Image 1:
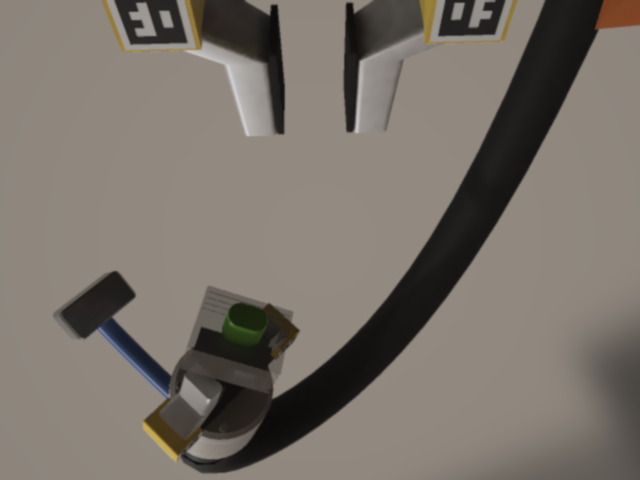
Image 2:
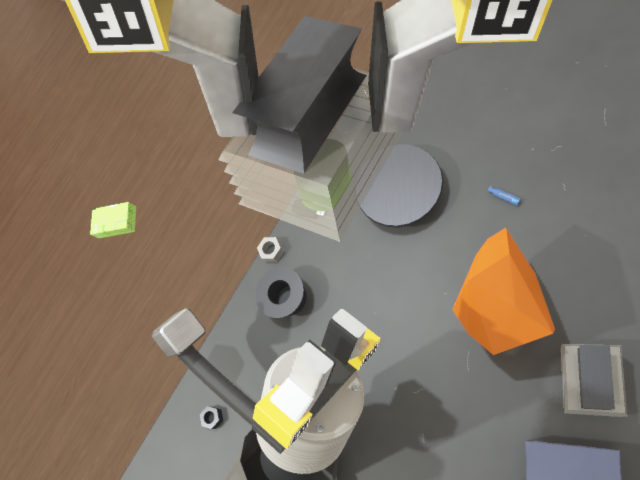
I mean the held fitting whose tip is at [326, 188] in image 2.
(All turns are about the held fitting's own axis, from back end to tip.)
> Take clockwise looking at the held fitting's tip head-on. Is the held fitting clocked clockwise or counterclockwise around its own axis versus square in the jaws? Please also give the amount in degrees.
29° counterclockwise

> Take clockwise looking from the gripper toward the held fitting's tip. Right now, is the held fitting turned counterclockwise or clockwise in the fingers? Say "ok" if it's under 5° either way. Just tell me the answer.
clockwise

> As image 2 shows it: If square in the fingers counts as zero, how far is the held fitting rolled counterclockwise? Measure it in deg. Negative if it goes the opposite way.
-29

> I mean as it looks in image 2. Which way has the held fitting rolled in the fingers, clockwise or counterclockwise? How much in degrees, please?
29° clockwise
